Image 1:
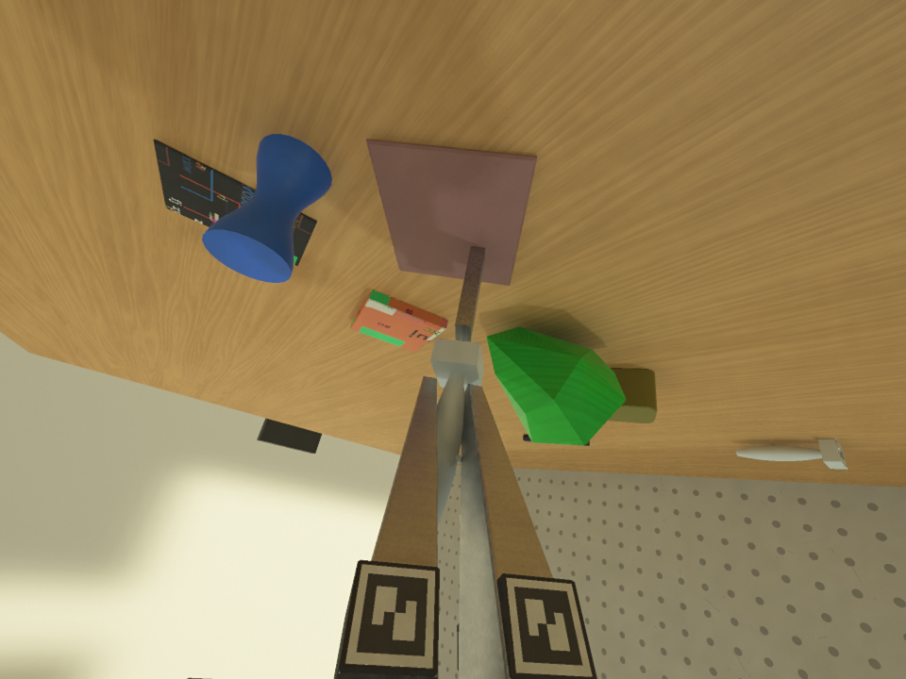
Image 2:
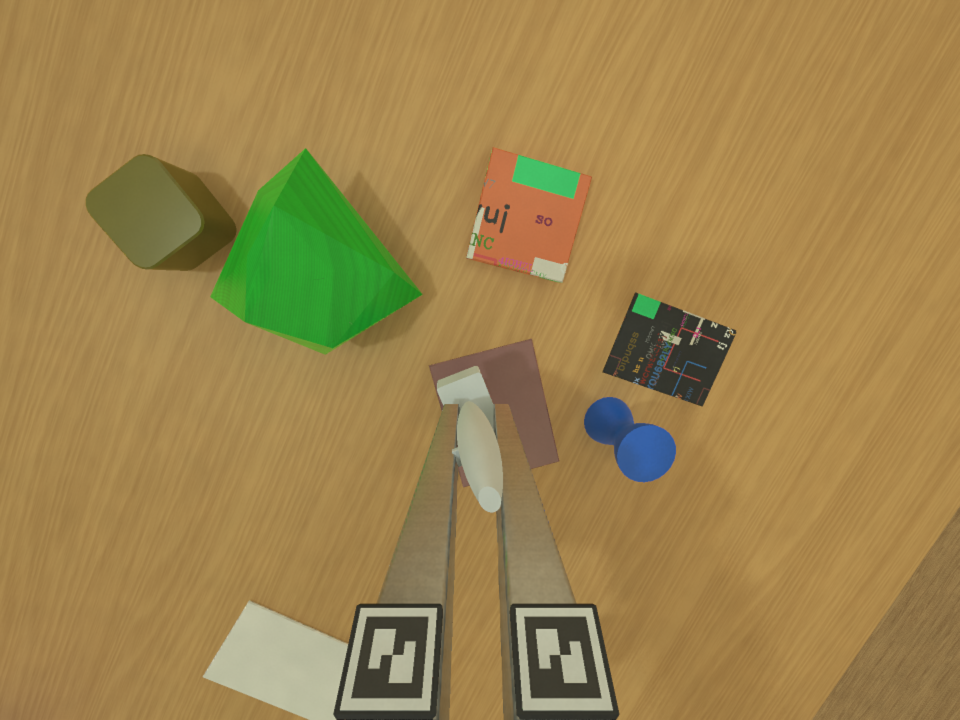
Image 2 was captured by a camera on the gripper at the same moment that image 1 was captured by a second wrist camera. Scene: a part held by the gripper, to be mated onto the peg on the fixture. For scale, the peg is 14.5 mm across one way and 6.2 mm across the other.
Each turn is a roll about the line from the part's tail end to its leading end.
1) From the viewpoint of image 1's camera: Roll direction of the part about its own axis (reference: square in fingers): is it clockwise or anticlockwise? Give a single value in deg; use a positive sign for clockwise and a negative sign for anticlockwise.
-21
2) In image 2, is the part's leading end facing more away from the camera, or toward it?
Away
